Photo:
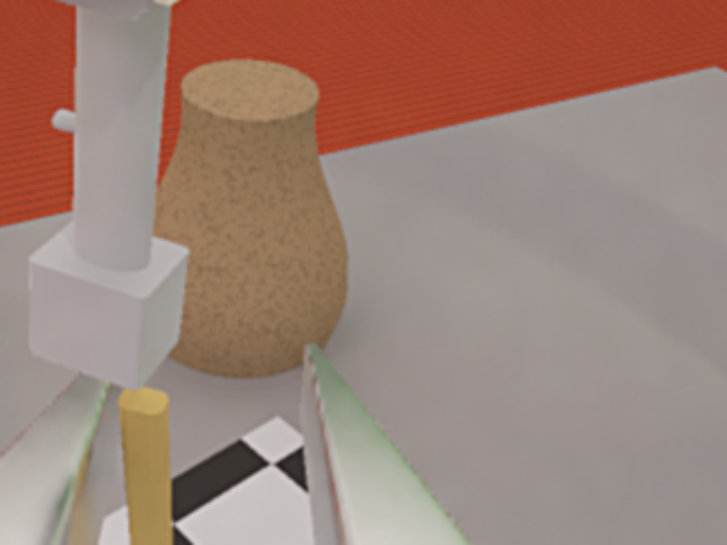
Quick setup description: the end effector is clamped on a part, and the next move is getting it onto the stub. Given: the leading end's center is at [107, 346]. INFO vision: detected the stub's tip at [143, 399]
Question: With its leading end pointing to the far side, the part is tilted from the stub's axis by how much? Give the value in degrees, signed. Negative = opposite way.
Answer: -3

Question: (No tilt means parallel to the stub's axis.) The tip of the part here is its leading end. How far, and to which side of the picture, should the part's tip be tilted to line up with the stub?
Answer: 6° to the right

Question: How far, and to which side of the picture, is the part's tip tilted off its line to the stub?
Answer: 6° to the left

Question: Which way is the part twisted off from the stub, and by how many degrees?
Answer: Clockwise, 4°

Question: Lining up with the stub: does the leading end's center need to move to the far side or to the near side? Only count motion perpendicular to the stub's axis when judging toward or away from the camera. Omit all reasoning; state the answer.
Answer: Near side

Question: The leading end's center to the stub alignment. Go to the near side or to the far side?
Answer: Near side

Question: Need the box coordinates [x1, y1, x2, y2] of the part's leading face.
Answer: [27, 304, 181, 393]

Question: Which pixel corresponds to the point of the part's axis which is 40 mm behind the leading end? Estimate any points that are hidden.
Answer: [120, 76]

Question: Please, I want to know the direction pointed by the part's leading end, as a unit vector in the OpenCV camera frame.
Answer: [-0.15, 0.74, 0.65]

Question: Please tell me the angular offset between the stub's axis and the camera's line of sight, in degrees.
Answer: 47°

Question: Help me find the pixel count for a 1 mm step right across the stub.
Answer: 6.6

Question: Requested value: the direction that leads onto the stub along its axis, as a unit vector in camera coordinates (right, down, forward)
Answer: [-0.06, 0.71, 0.71]

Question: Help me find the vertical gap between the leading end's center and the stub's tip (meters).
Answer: 0.009 m

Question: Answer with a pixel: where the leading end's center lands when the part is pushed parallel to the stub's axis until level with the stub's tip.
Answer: [110, 389]

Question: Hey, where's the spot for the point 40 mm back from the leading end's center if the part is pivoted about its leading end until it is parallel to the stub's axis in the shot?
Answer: [84, 81]

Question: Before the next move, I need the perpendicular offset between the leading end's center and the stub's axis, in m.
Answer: 0.006 m
